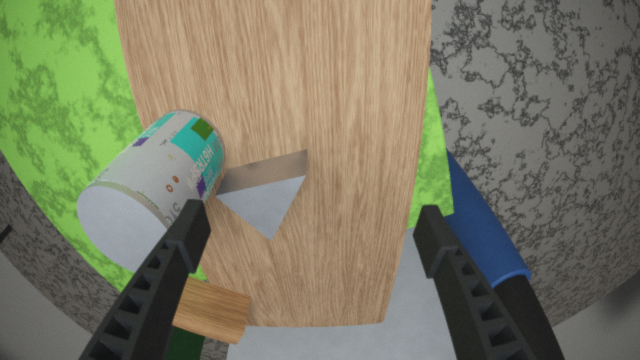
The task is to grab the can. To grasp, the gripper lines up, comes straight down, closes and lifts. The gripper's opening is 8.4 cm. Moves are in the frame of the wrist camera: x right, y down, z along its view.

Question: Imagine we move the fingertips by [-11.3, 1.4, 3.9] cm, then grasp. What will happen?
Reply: It's held firmly, and lifts cleanly.
